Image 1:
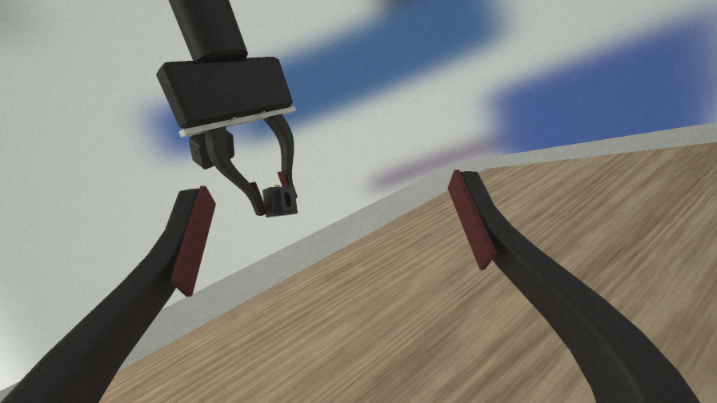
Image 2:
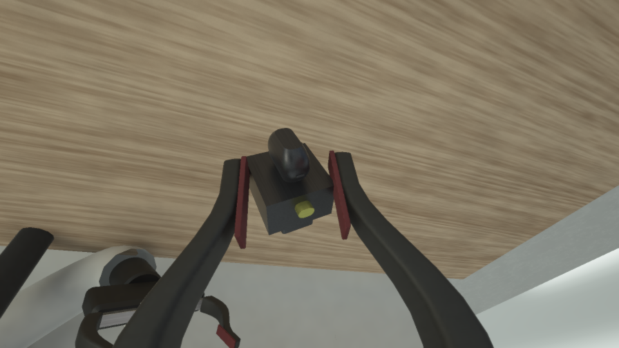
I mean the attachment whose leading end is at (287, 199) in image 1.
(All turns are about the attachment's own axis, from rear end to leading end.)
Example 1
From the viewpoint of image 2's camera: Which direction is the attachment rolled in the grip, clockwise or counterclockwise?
counterclockwise
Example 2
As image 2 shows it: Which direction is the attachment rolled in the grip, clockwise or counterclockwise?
counterclockwise
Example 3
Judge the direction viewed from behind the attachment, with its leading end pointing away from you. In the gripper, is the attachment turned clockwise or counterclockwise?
counterclockwise
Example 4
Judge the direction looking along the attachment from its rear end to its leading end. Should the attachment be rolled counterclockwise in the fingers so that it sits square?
no
